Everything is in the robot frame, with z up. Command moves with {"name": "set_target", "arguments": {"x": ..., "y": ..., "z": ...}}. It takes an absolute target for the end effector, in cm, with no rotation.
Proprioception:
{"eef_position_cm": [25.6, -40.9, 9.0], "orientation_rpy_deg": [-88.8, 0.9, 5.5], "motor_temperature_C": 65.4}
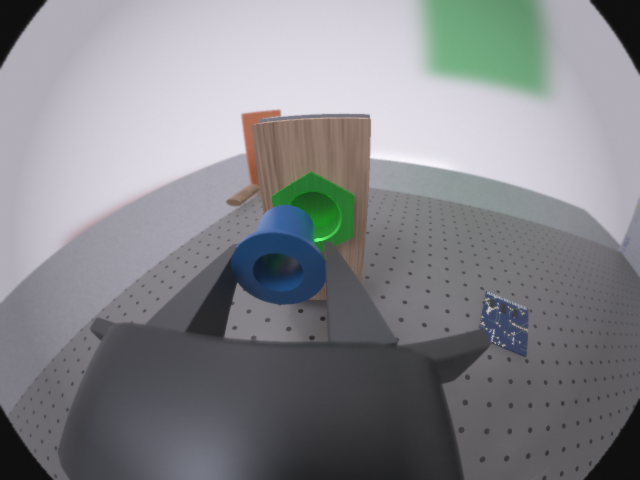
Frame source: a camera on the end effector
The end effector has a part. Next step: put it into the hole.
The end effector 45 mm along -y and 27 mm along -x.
{"name": "set_target", "arguments": {"x": 22.9, "y": -45.4, "z": 9.0}}
